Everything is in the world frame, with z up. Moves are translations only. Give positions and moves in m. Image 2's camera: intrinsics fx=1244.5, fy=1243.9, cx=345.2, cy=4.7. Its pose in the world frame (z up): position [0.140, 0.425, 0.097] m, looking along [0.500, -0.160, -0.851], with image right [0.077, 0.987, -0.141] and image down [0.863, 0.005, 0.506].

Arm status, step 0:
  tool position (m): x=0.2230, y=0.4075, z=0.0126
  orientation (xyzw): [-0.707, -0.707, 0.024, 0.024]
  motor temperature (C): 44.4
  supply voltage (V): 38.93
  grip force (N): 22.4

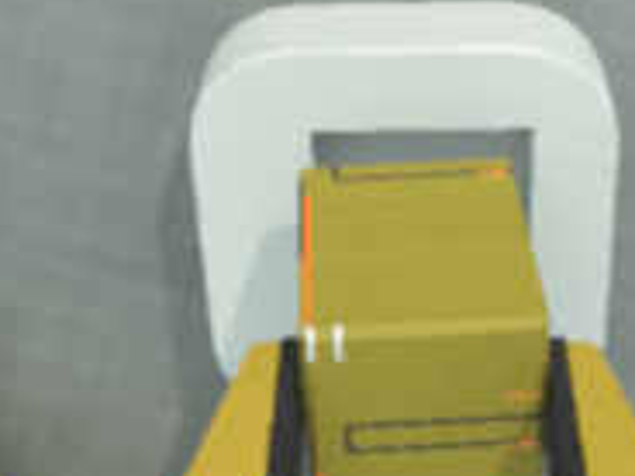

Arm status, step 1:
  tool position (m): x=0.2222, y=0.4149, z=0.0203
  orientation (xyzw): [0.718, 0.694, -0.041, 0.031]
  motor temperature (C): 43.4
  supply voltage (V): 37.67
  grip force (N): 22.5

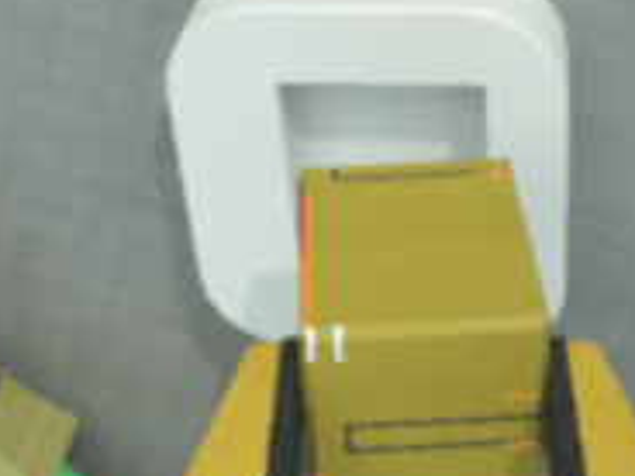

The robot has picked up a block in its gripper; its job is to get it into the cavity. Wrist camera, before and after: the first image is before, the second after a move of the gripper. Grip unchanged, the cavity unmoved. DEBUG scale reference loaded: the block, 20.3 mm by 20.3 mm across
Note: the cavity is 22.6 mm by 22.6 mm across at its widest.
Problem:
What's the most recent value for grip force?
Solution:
22.5 N

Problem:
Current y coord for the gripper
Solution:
0.4149
